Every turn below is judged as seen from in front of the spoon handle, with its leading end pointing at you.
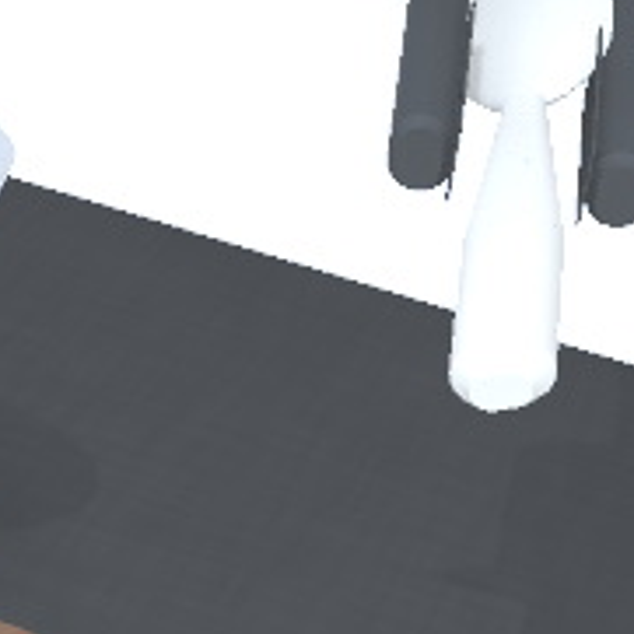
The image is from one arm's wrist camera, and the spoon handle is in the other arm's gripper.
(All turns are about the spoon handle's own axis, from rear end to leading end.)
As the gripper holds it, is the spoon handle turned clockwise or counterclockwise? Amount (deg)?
counterclockwise, 22°
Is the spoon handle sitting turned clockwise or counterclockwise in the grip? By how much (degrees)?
counterclockwise, 22°
